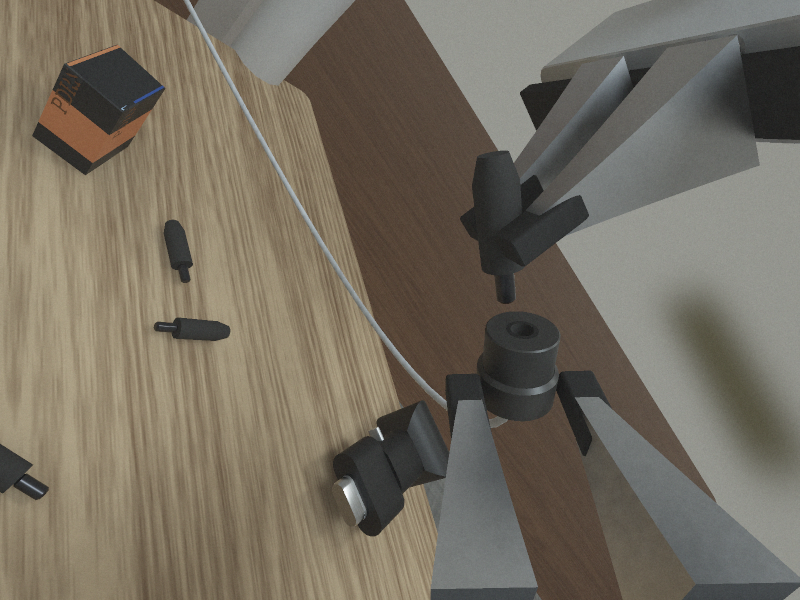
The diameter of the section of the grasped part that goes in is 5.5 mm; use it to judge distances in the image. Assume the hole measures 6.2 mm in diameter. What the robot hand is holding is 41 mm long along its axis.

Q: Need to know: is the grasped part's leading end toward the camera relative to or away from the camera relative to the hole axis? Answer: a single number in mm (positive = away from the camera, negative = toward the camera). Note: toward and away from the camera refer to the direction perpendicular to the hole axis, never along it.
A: 9.4
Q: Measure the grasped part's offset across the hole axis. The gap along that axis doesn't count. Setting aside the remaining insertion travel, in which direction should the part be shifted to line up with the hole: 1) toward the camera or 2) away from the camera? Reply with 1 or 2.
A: 1
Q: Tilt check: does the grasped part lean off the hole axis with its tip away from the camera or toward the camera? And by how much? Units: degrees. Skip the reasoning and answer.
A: toward, 1°
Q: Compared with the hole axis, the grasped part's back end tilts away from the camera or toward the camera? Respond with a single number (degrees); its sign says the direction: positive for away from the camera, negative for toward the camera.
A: 1
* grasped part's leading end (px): (506, 300)
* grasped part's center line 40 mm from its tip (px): (493, 159)
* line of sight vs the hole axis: 57°
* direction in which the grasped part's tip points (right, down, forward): [0.19, 0.88, 0.43]
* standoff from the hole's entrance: 3.0 mm
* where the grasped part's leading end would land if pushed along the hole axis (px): (505, 309)
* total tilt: 10°
